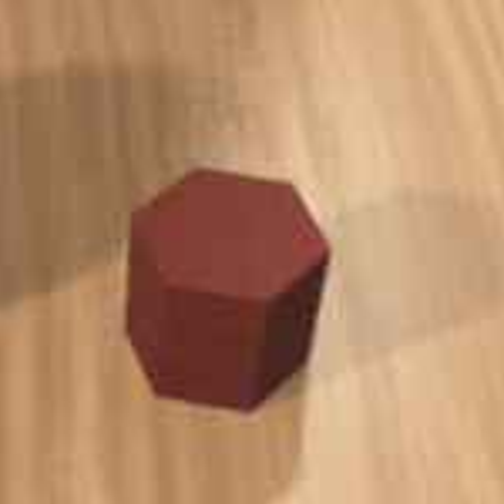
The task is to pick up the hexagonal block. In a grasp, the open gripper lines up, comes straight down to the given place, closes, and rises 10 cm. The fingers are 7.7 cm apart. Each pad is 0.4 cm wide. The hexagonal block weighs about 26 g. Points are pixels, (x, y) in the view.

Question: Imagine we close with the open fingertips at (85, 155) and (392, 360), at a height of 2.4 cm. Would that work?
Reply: Yes.
